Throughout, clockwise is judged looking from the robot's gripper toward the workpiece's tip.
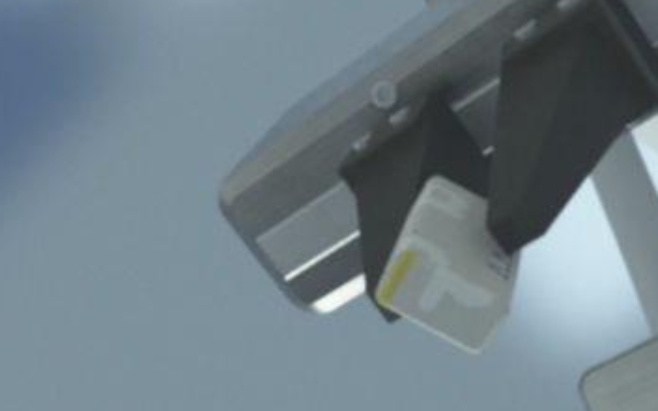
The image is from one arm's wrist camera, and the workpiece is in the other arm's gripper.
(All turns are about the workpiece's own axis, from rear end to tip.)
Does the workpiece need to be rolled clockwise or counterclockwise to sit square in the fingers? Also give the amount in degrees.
27 degrees counterclockwise
